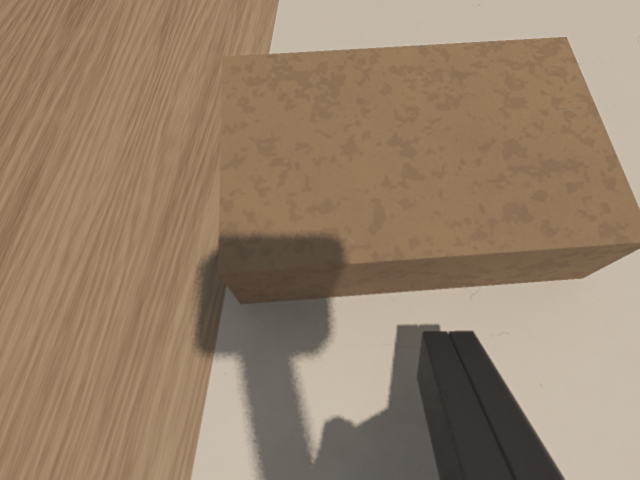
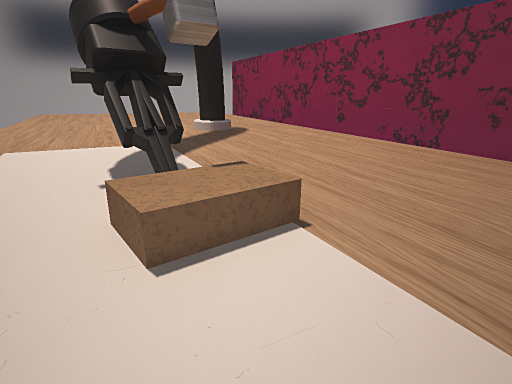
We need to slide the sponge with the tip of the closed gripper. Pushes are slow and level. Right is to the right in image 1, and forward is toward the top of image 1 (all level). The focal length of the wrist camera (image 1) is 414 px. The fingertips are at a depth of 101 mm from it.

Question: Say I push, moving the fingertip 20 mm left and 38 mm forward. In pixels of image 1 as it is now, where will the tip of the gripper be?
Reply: (356, 215)

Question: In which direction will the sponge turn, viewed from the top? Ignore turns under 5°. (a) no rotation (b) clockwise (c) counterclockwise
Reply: b

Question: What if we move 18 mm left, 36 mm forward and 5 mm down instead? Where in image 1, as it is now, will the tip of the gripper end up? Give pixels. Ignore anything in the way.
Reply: (363, 230)
